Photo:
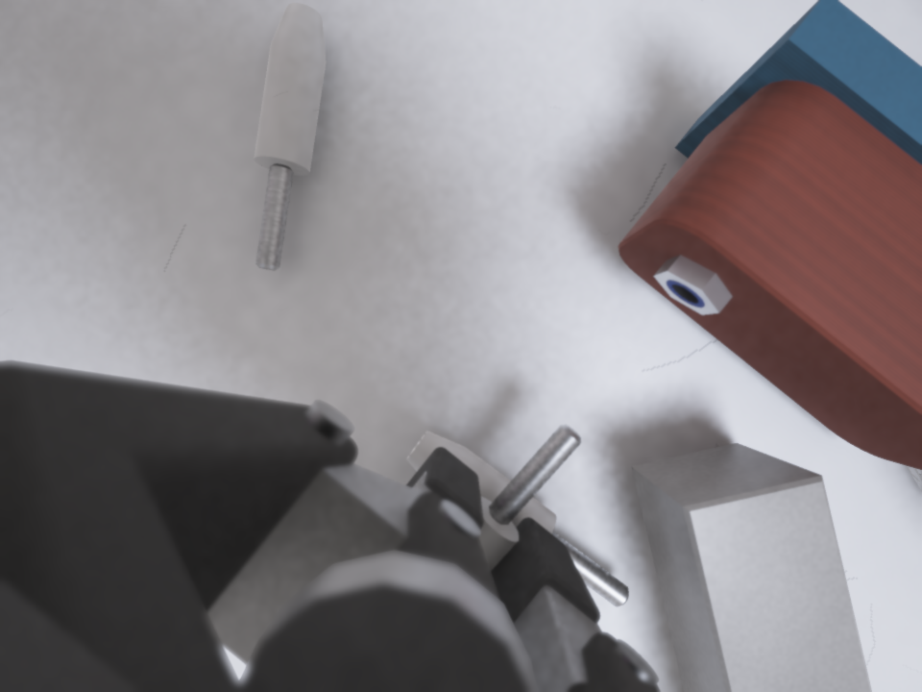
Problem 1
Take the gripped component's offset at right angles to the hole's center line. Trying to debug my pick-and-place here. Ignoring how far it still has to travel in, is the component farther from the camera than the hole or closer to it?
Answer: Farther
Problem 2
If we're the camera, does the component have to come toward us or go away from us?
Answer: toward us
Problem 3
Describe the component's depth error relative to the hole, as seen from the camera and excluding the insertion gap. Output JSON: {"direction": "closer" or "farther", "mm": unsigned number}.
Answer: {"direction": "farther", "mm": 3.2}
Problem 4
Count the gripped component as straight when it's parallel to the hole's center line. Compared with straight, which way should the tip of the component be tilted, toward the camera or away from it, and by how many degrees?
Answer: Away from the camera, 5°
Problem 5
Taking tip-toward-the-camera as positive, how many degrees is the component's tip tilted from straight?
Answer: 5 degrees
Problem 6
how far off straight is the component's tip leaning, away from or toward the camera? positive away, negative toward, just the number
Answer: -5°
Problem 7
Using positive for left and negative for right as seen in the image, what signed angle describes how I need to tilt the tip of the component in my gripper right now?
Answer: 2°
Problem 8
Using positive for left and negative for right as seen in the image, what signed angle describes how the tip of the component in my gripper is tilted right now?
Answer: -2°
